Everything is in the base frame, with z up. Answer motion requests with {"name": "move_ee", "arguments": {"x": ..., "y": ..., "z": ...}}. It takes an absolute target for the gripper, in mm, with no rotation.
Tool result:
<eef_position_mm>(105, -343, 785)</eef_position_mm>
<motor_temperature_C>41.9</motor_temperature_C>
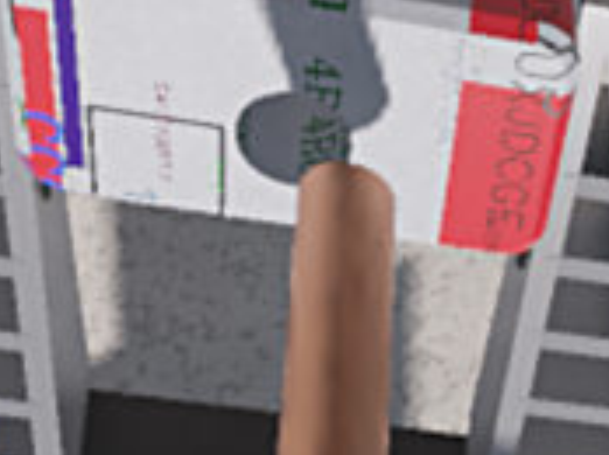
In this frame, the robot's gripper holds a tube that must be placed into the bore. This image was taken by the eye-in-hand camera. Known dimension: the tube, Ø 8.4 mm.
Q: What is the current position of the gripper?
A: (105, -343, 785)

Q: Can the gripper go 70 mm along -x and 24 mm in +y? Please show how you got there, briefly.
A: Now at (105, -343, 785)
Move by (-70, 24, 0)
x: 105 - 70 = 35
y: -343 + 24 = -319
z: 785 + 0 = 785
=> {"name": "move_ee", "arguments": {"x": 35, "y": -319, "z": 785}}
